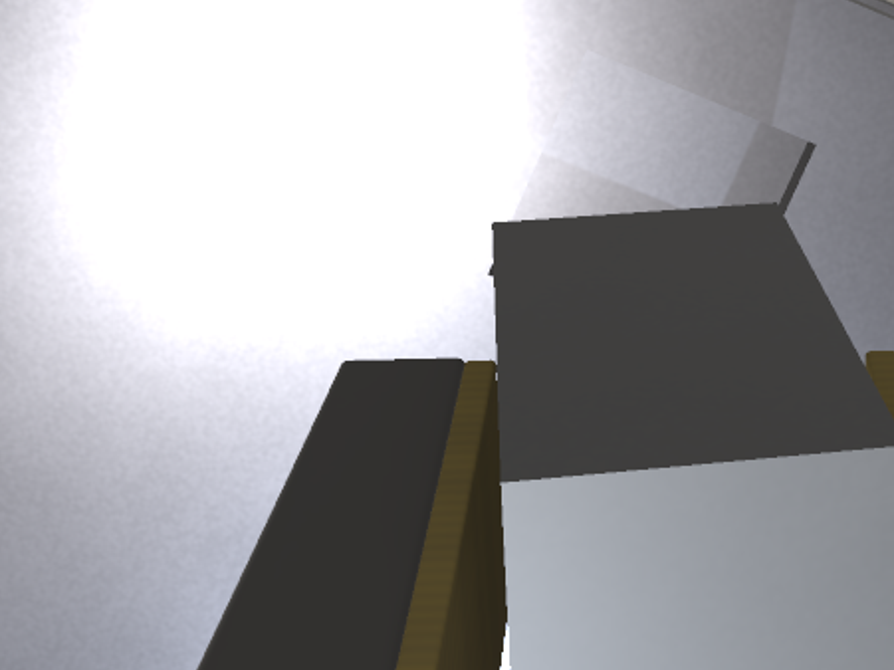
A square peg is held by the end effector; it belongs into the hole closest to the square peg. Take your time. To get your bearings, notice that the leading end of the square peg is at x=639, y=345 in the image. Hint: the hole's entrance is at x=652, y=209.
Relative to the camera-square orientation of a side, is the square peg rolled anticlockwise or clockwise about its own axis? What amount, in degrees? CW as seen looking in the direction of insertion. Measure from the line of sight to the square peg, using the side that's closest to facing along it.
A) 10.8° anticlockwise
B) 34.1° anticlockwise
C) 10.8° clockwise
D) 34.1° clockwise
C
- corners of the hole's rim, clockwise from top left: x=586, y=49, x=816, y=144, x=715, y=363, x=487, y=274
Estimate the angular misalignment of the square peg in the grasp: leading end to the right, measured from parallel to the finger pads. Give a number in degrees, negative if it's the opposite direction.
-7.1
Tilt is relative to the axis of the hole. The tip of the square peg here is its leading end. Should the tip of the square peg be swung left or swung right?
It should be swung right.
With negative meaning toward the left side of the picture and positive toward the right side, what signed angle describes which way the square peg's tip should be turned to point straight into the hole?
+3.2°
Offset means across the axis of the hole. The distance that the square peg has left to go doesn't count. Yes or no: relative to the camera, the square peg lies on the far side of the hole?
Yes
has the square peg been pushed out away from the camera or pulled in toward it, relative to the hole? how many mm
pushed out away from the camera, 3.0 mm
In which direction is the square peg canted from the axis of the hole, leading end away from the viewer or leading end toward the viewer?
toward
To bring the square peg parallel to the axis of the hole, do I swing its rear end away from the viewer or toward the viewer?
toward
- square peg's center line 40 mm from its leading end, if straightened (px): x=668, y=603
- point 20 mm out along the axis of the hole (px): x=663, y=278
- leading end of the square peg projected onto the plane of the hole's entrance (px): x=628, y=240
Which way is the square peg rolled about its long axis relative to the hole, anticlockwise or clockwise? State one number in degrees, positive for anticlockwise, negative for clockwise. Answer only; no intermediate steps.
+25.4
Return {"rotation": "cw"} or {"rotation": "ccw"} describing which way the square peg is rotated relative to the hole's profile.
{"rotation": "ccw"}
